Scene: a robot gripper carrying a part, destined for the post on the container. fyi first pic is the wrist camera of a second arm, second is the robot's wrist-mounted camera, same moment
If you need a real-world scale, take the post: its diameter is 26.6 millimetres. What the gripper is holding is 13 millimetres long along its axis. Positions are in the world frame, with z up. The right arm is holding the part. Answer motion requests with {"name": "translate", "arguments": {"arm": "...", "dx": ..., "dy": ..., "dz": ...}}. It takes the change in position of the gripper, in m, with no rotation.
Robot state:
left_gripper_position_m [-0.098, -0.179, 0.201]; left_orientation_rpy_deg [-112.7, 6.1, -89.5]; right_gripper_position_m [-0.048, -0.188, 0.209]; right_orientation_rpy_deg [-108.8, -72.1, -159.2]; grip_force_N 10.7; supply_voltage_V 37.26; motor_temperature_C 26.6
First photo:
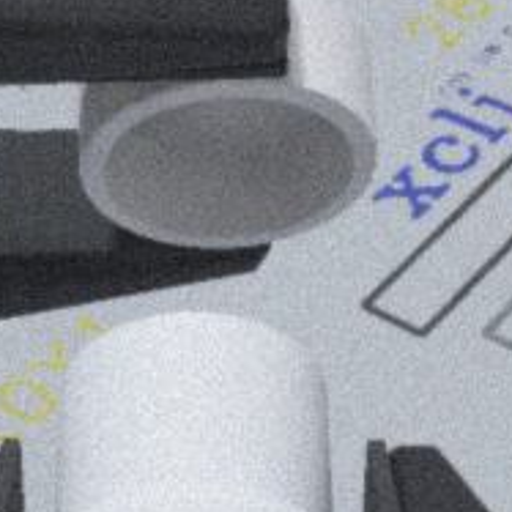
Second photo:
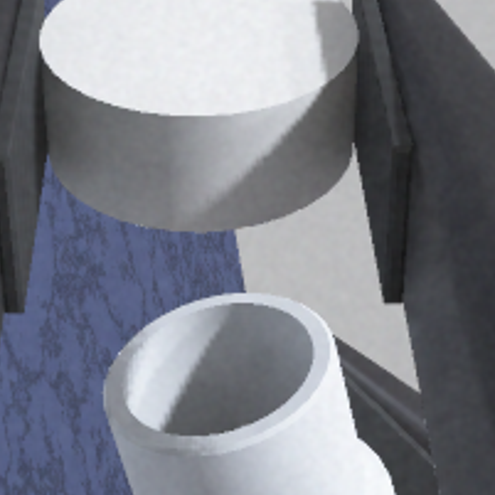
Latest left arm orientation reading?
[-112.7, 6.1, -89.5]
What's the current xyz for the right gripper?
[-0.048, -0.188, 0.209]
